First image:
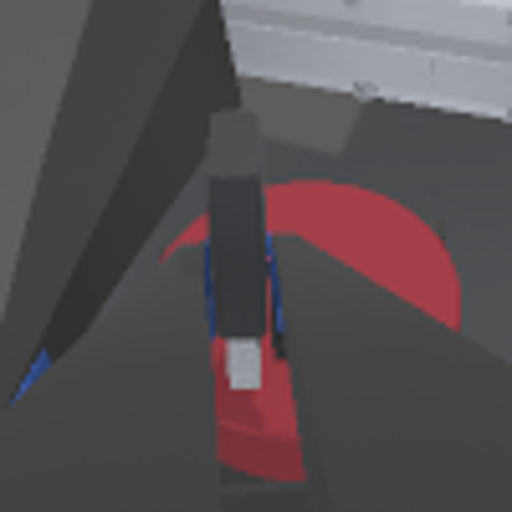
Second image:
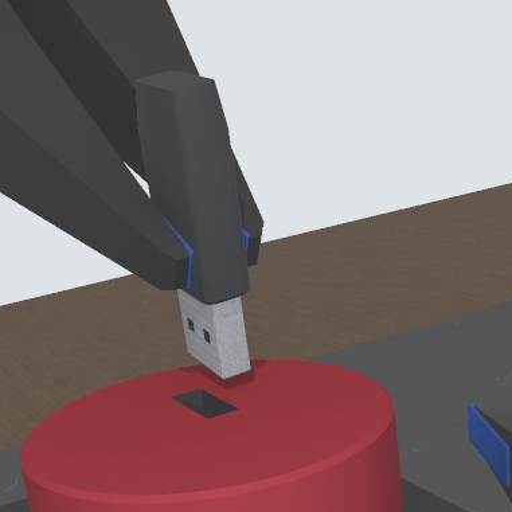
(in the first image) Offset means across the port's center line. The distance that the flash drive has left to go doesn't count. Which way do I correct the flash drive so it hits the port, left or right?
right

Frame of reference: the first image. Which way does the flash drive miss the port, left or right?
left

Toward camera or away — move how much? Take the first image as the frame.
6.4 mm away from the camera.

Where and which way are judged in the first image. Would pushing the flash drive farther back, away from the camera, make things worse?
No

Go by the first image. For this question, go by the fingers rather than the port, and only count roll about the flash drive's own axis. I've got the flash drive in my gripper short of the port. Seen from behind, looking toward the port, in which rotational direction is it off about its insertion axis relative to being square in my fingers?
Clockwise

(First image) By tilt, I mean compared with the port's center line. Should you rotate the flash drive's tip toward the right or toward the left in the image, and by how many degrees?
Toward the right, 5°

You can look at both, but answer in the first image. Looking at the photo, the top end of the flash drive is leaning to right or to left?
right

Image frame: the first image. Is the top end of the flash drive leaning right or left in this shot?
Right.

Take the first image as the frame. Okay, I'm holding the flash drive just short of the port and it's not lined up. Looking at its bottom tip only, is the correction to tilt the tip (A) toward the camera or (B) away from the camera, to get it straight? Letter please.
B
